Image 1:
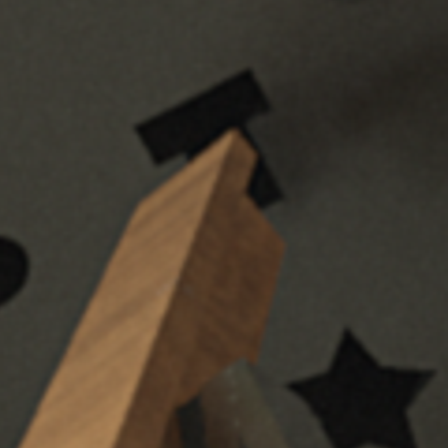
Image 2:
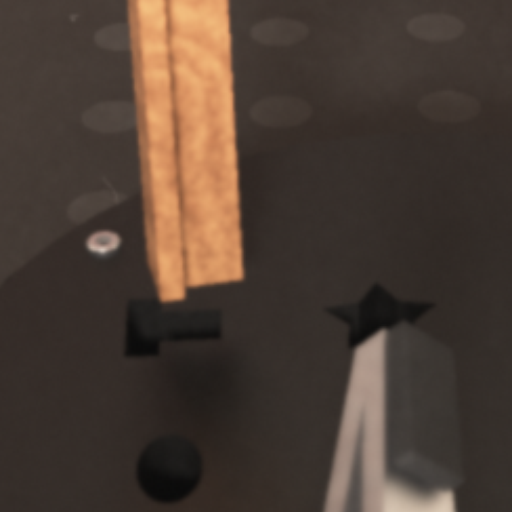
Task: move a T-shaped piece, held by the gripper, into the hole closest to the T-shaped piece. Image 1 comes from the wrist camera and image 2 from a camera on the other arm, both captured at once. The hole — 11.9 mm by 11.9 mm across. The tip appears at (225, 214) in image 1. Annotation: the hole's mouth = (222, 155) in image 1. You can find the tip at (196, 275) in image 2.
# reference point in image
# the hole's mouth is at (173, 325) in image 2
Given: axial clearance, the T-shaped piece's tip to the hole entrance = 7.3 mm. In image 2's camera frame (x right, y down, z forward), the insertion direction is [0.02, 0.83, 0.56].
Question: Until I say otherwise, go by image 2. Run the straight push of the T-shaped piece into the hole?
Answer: No. Swing the T-shaped piece's back end 8 degrees to the near side, pivoting on its tip. Roll it 11 degrees clockwise, as seen from its back end. Shift the T-shaped piece 3.3 mm left. Then slide it straight in.
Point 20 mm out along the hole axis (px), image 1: (171, 231)
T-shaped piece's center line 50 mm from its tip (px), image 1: (154, 414)
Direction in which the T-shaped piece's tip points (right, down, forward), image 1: [0.26, -0.36, 0.90]
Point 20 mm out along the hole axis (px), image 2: (163, 190)
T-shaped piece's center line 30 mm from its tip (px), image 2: (181, 44)
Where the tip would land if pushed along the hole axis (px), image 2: (200, 324)
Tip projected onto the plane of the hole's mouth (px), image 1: (242, 186)
